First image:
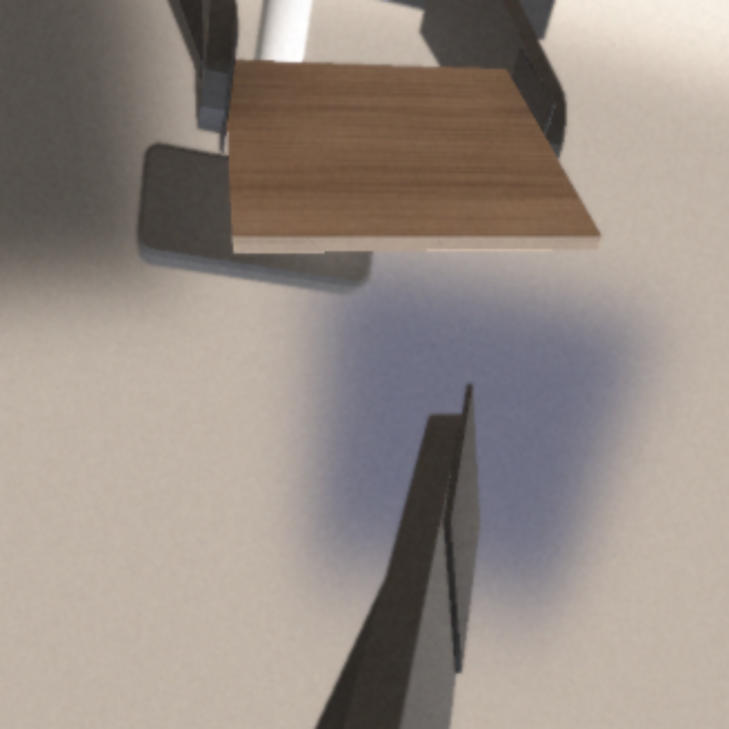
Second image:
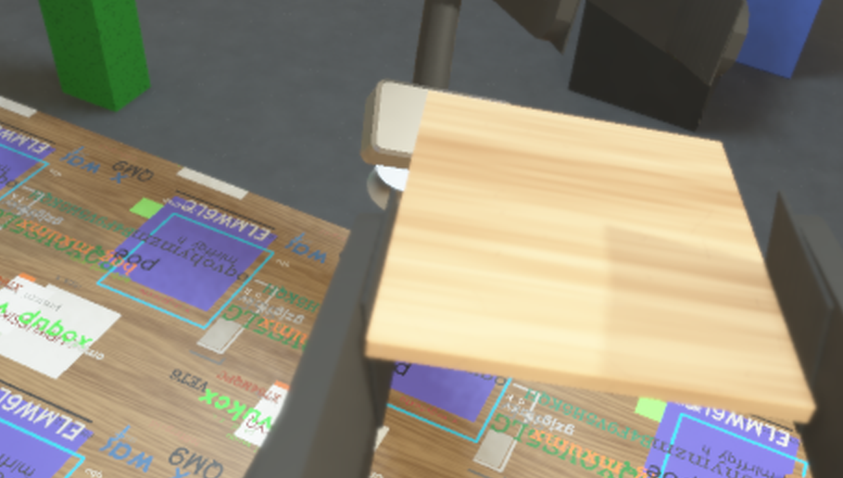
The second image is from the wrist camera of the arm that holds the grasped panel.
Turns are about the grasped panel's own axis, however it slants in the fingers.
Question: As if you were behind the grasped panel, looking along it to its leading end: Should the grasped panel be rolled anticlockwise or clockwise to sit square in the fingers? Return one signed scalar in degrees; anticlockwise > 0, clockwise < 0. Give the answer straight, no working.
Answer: 11
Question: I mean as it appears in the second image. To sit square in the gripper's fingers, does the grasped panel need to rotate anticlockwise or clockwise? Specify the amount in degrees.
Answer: 11° anticlockwise
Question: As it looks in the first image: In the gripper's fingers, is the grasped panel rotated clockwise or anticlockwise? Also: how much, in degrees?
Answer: 11° anticlockwise
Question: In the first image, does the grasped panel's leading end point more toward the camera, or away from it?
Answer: Toward
